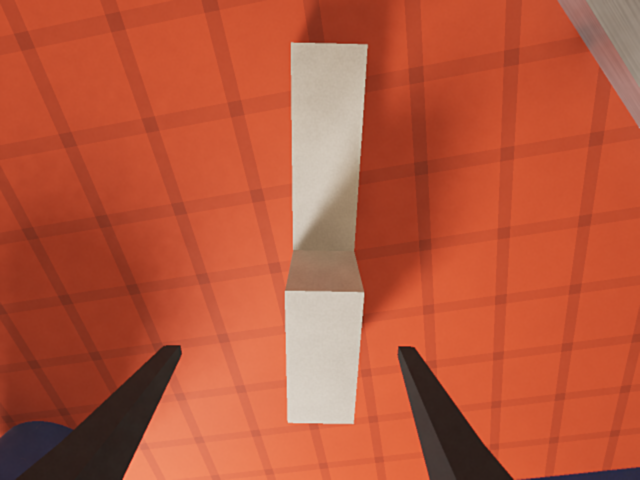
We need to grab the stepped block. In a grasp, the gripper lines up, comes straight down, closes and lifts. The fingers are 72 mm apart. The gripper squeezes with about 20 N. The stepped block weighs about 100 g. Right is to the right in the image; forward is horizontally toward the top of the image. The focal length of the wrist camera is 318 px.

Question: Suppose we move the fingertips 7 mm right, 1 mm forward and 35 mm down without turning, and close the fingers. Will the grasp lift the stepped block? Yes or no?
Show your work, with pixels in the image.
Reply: Open fingertips: [230, 291] and [396, 292]
Their height above the table: 27 mm
Way in: clear.
The fingers overlap it by 22 mm from their tips.
Width at the pads: 27 mm
Once gripped, the pads press on it head-on.
Weight: about 100 g
Center of mass: [322, 286], 2 mm horizontally from the middle of where it's gripped
The pads can hold that.
Answer: Yes

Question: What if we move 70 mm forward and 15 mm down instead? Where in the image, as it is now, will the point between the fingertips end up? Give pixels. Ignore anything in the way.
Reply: [285, 123]

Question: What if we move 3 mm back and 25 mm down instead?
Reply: [295, 313]

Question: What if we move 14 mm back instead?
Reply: [290, 381]

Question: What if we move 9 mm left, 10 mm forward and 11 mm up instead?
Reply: [252, 346]

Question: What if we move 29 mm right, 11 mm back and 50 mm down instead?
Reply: [357, 298]

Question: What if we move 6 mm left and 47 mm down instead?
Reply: [286, 281]

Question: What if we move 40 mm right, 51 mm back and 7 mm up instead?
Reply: [401, 472]

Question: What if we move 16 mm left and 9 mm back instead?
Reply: [243, 370]
